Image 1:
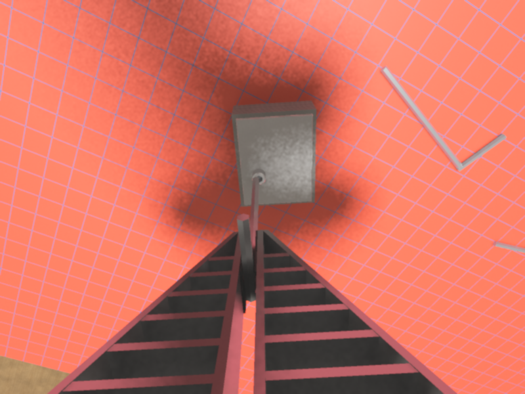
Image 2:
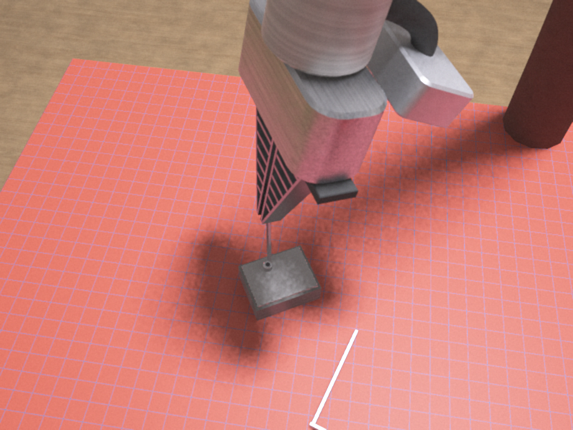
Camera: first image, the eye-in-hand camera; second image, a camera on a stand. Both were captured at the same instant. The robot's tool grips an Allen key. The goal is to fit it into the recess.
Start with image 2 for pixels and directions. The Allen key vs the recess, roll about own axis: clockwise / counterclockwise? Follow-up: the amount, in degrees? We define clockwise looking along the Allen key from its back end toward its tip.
Hard to tell from this view: probably between 8° clockwise and 30° counterclockwise. A closer look or another angle would help.
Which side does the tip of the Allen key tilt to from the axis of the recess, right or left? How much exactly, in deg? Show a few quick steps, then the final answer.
Tip at [269, 259]
30 mm back along its center line: [268, 236]
If it were straight, that would be at [268, 236]
The difference has a component of 0.0 px right
At about 1.46 px/mm, that's 0.0 / 1.46 = 0.0 mm
Its back end leans asin(0.0 / 30) = 0° that way
So: 0°
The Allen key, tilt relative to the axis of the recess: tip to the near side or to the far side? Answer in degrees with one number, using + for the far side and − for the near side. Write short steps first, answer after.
If it were straight, the Allen key would be seen about 31° from end-on
It's seen about 32° from end-on
Its back end leans 32 - 31 = 1° to the far side, so its tip points to the near side
So: -1
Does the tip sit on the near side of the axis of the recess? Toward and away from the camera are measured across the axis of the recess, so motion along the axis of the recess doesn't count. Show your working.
Image 2: tip at [269, 259], recess at [267, 264]
Image 1: tip at [255, 179], recess at [258, 179]
Let g be the gap along the axis, d the offset away from image 2's camera, and s the offset to the right in image 2
s ≈ 1.4 mm
In image 2 it looks 3.7 mm out along the axis: 0.51 g + 0.86 d = 3.7
In image 1 it looks 0.1 mm out along the axis: 0.45 g - 0.26 d - 0.86 s = 0.1
Solving: g = 4.0 mm, d = 1.9 mm
So: No
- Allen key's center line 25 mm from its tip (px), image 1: [254, 206]
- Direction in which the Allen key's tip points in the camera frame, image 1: [0.00, -0.49, 0.87]
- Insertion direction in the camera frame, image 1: [-0.02, -0.49, 0.87]
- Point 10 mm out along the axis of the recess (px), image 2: [267, 257]
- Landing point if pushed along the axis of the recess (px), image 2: [269, 262]
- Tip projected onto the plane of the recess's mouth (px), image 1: [255, 175]
